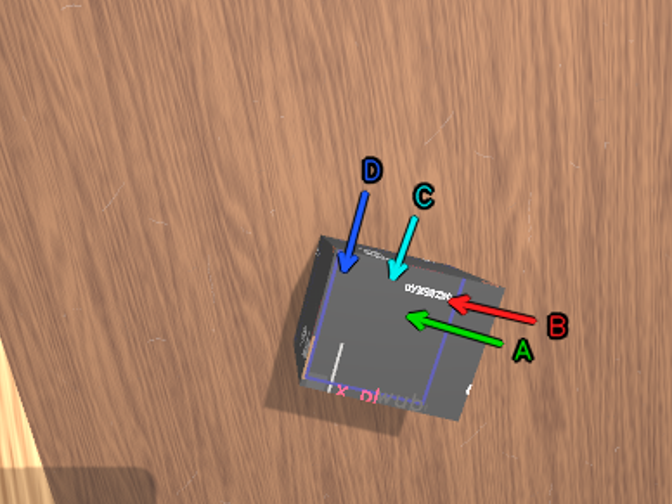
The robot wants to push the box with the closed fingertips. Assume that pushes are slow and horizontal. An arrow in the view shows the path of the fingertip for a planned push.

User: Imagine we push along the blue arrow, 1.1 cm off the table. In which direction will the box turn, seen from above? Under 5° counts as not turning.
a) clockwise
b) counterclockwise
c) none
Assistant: b
